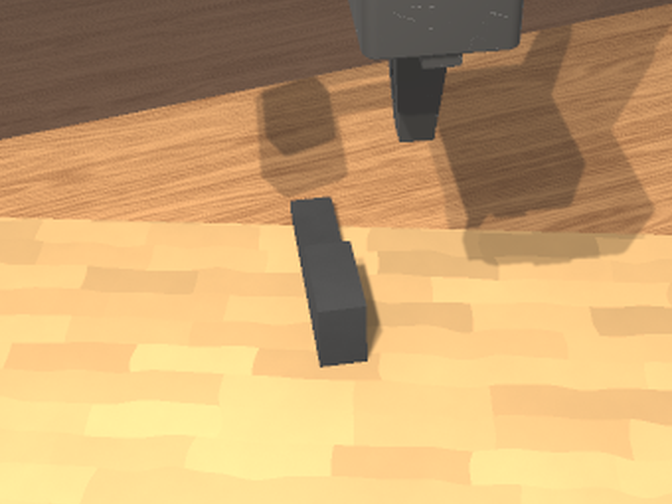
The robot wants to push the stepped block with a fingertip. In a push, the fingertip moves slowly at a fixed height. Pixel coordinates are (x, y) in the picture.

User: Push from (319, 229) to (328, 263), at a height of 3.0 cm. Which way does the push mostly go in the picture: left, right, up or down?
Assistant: down

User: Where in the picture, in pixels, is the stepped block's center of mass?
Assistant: (330, 284)

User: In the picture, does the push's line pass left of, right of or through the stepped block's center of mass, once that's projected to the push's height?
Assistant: Through it

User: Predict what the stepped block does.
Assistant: It slides along with almost no turn.
